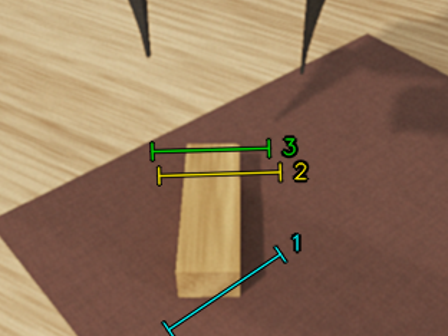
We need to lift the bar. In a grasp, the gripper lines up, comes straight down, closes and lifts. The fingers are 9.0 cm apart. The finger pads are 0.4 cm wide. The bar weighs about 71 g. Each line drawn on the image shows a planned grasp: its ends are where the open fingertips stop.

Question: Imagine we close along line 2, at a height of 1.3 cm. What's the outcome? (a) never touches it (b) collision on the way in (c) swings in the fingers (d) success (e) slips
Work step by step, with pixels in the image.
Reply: Open fingertips: [159, 175] and [280, 172]
Way in: clear.
The fingers overlap it by 1.2 cm from their tips.
Width at the pads: 3.9 cm
Once gripped, the pads press on it about 5° from head-on.
Weight: about 71 g
Center of mass: [211, 214], 4.1 cm horizontally from the middle of where it's gripped
The pads can hold that.
Answer: d
